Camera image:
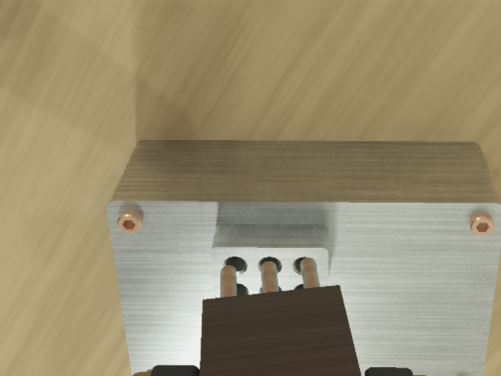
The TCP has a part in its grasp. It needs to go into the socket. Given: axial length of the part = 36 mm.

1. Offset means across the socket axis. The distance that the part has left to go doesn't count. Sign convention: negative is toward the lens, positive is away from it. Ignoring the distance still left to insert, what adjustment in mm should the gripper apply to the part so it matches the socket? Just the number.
13.8
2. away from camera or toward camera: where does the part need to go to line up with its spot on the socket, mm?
away from camera, 13.8 mm
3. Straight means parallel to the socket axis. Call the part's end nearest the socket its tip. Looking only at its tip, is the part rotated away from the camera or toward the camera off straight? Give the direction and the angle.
Away from the camera, 4°
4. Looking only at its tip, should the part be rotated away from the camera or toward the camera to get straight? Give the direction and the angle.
Toward the camera, 4°
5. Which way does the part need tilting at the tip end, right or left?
Right
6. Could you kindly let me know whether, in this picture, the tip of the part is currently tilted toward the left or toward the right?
The tip is tilted toward the left.
